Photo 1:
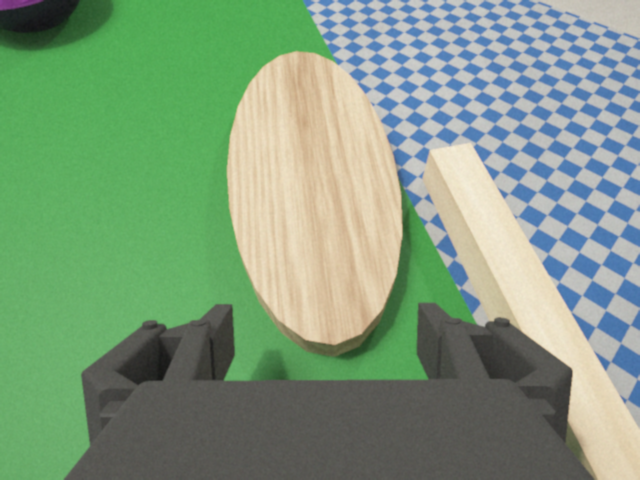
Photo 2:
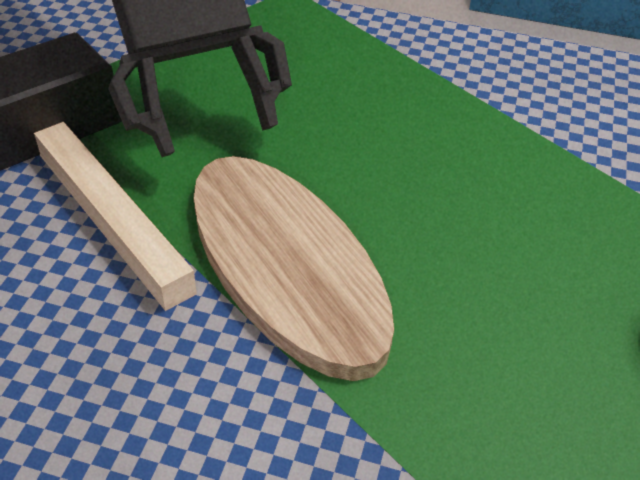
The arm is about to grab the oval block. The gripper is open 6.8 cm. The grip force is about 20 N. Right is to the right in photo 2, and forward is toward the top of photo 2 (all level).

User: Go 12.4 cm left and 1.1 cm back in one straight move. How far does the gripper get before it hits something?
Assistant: About 7.4 cm
